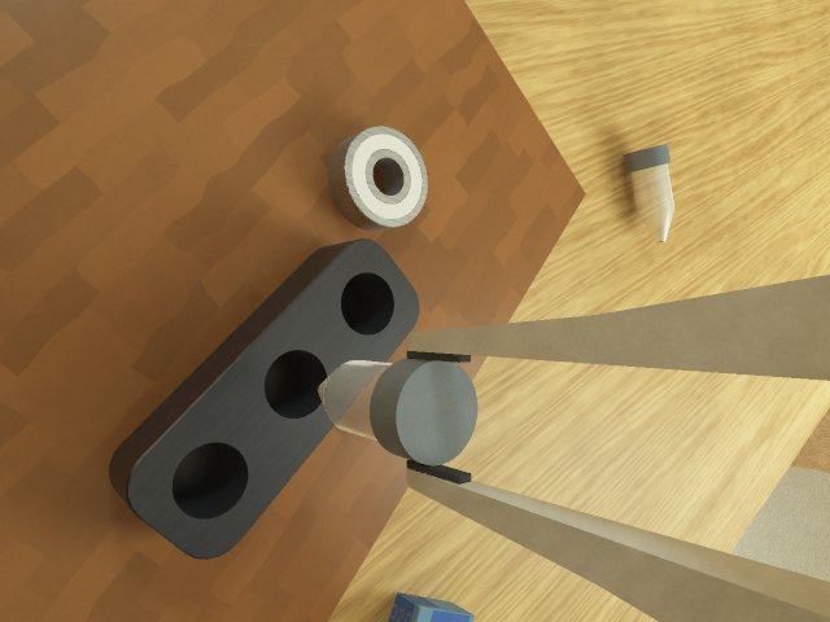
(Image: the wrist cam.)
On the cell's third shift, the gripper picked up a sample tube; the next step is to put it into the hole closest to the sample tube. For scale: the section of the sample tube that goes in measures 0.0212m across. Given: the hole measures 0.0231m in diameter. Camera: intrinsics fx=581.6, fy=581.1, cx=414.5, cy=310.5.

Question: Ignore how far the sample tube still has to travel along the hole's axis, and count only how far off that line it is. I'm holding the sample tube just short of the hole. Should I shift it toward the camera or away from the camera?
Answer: I should shift it toward the camera.

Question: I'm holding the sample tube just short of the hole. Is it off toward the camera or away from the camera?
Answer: It's off away from the camera.

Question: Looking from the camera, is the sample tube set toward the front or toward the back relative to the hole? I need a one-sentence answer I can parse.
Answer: It is set toward the back.
